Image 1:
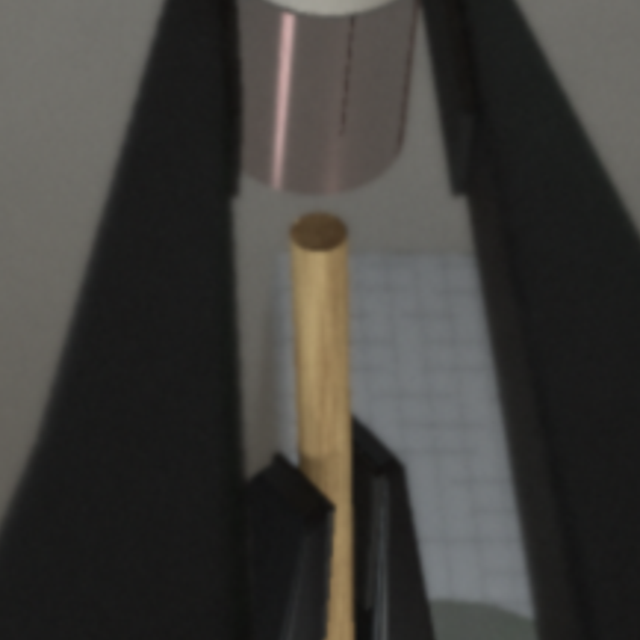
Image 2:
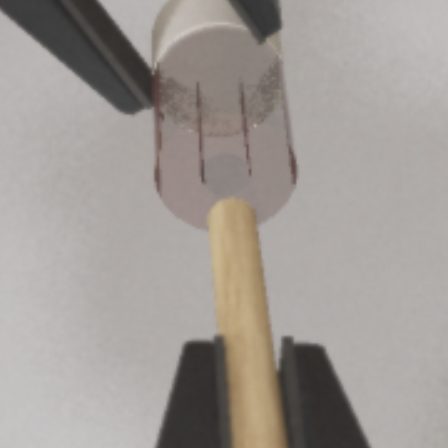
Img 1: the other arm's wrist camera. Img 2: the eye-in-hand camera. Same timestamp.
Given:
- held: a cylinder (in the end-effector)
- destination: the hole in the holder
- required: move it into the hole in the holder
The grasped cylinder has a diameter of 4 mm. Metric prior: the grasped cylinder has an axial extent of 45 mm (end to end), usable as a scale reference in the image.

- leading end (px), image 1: [318, 228]
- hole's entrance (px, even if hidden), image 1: [310, 126]
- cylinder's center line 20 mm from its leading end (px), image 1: [323, 430]
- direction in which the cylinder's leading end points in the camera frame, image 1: [-0.03, -0.82, -0.58]
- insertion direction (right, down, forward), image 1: [0.04, -0.76, -0.65]
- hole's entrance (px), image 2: [226, 174]
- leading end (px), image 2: [231, 217]
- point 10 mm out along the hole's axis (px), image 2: [231, 243]
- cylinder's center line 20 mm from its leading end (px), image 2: [246, 351]
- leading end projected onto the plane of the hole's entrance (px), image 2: [227, 159]
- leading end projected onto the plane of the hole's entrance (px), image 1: [326, 139]
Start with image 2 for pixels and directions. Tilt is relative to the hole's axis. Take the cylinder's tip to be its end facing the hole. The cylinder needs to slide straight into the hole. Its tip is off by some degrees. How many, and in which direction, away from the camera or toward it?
6 degrees, away from the camera.
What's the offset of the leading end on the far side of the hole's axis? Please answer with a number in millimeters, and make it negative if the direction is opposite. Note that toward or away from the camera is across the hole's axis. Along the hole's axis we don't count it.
-1.5
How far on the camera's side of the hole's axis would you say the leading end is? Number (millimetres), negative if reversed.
1.5
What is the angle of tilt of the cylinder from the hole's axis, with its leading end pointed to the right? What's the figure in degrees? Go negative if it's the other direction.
-1
